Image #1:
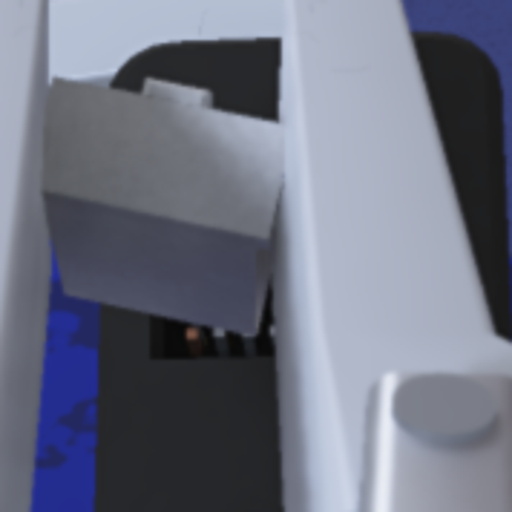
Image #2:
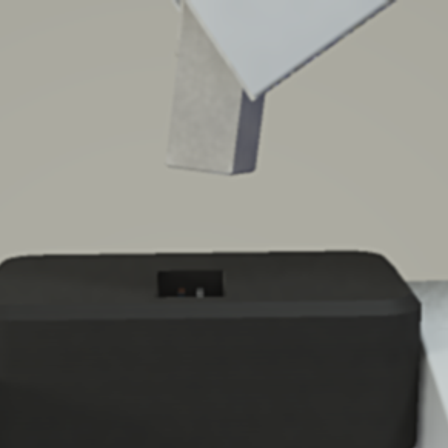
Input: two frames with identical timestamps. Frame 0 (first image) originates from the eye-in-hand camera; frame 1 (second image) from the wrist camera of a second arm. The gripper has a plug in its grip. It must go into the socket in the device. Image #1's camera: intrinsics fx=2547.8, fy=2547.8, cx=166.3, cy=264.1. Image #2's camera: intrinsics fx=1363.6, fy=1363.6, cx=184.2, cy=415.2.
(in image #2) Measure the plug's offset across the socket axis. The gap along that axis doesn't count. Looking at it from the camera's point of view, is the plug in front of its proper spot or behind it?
front
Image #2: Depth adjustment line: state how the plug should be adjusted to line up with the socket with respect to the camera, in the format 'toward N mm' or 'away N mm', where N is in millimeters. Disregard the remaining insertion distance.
away 4.0 mm
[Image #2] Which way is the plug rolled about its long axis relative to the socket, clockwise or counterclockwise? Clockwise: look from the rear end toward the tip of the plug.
Clockwise
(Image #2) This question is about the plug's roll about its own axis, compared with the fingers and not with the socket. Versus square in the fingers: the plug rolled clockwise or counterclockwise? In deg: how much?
Clockwise, 12.4°
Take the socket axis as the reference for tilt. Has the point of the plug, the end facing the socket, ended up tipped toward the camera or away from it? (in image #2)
Toward the camera
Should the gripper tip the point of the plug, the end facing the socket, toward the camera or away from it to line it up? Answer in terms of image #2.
Away from it
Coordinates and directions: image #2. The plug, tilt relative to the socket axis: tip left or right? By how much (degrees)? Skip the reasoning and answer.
Left, 7.6°
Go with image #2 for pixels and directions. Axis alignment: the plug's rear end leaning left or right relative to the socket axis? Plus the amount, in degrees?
Right, 7.6°
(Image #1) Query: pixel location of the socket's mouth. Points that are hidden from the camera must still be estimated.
(246, 310)
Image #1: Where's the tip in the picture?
(171, 270)
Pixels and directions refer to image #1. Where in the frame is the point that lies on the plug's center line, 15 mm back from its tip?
(164, 199)
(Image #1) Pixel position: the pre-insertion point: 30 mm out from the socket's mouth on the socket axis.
(207, 113)
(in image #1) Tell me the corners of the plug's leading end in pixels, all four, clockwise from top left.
(88, 205), (277, 246), (256, 337), (64, 295)
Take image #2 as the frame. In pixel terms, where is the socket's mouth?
(190, 283)
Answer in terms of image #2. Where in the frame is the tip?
(212, 170)
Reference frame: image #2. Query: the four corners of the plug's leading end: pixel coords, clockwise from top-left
(165, 167), (194, 164), (255, 172), (231, 176)
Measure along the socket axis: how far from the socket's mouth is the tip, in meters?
0.0123 m
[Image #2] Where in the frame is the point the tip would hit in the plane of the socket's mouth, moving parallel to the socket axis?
(213, 290)
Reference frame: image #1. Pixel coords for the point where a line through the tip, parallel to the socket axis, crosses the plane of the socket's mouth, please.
(189, 342)
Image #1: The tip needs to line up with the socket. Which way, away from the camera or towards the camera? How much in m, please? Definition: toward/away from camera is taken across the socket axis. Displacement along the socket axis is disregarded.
Away, 0.0014 m
